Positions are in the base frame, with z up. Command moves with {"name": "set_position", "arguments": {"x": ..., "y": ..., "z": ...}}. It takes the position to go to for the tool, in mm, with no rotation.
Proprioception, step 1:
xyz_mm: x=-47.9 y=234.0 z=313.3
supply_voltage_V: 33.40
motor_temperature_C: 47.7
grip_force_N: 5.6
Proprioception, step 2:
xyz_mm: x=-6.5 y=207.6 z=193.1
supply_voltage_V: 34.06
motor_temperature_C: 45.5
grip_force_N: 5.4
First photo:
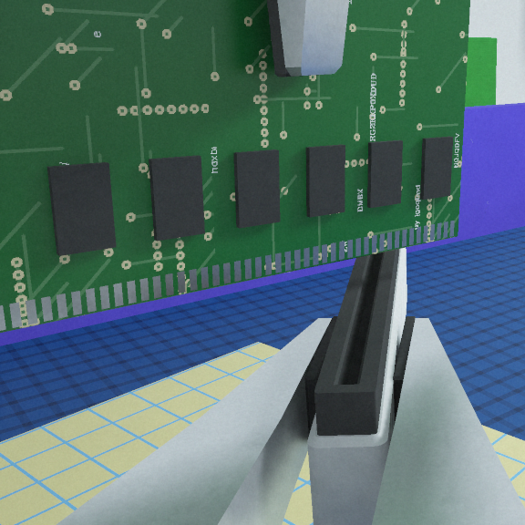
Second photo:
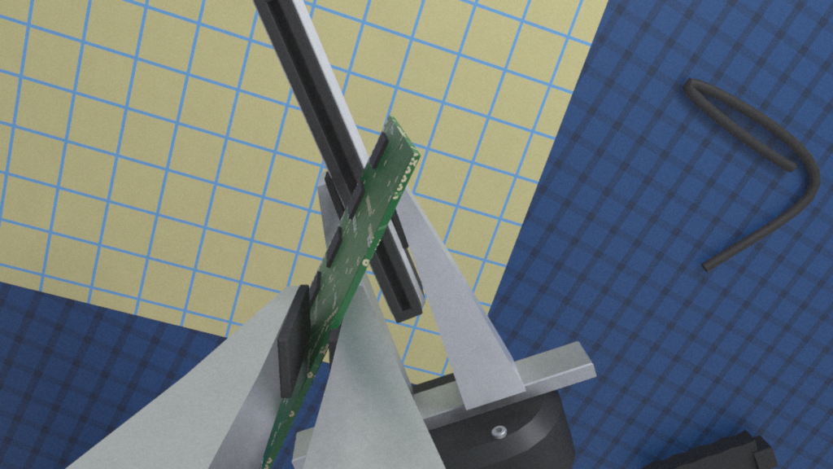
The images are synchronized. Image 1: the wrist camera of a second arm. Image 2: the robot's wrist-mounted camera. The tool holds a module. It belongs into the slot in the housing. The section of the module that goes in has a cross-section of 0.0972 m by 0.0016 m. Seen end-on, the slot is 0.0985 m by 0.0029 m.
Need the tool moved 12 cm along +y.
{"name": "set_position", "arguments": {"x": -6.5, "y": 327.6, "z": 193.1}}
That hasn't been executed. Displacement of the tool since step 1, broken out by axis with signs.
x=41.4 y=-26.4 z=-120.2
